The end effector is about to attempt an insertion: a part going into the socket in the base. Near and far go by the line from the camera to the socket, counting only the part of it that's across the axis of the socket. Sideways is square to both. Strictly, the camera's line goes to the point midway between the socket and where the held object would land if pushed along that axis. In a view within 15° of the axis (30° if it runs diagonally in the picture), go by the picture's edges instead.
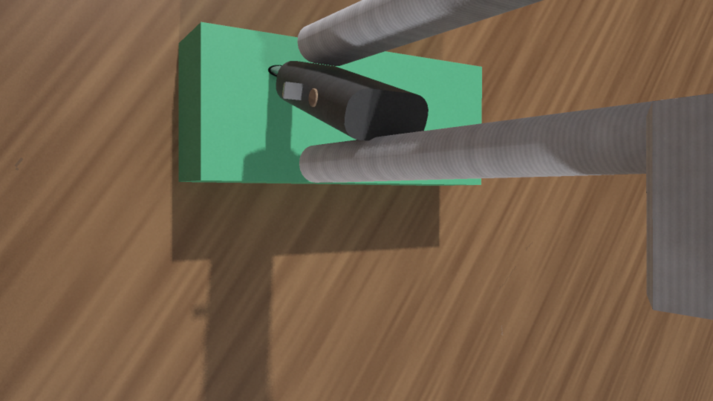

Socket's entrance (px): (281, 71)
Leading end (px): (282, 71)
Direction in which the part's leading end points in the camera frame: [-0.47, -0.34, 0.81]
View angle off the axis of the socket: 26°
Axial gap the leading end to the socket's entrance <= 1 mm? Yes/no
Yes
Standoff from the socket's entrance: 0.5 mm
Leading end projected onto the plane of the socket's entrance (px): (281, 71)
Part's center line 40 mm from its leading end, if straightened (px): (393, 19)
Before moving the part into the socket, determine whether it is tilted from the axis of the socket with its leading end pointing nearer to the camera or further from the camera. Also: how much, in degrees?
Further, 10°
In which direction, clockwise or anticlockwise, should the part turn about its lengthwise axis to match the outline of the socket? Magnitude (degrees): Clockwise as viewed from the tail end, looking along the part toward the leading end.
0°
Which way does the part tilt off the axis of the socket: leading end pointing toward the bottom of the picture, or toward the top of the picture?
Up
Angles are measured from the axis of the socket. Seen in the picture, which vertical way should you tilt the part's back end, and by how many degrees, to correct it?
Up, 17°
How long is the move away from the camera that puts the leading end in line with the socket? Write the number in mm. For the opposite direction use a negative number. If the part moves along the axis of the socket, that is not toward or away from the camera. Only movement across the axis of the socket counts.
0.0
